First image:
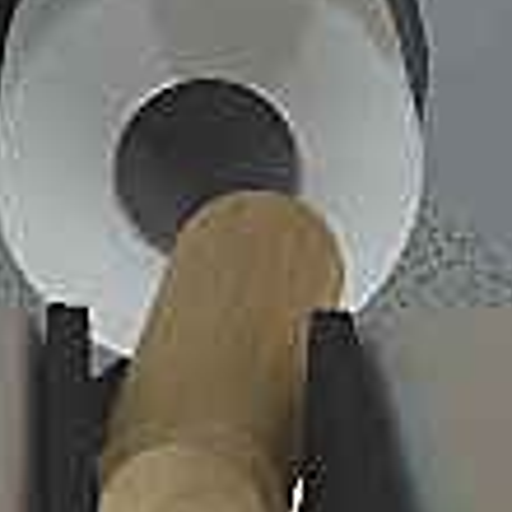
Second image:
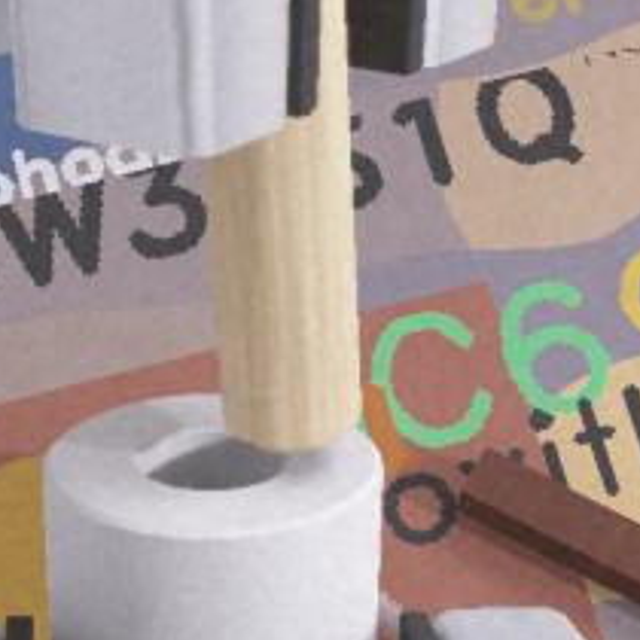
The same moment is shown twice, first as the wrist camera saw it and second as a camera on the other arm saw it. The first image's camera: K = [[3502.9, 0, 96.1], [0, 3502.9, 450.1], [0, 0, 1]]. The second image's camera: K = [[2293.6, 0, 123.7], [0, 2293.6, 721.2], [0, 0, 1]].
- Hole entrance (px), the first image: (206,170)
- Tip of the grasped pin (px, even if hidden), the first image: (259,267)
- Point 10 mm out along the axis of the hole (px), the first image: (210,232)
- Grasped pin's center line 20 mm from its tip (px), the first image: (216,408)
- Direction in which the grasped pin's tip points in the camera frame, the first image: [0.14, -0.36, 0.92]
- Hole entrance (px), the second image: (212,457)
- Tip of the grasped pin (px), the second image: (292,425)
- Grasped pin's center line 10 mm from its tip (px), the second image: (284,282)
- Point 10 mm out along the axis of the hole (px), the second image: (211,309)
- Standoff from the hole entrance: 2.2 mm
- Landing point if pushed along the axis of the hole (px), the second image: (292,458)
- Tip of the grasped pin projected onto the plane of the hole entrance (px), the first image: (258,253)
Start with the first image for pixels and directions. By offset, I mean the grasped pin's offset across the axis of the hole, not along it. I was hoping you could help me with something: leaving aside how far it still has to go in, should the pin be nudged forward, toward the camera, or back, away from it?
forward
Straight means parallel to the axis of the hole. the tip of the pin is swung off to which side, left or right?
right
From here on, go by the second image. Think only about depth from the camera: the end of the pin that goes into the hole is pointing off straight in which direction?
Away from the camera
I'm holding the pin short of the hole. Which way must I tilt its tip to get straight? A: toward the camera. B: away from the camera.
A
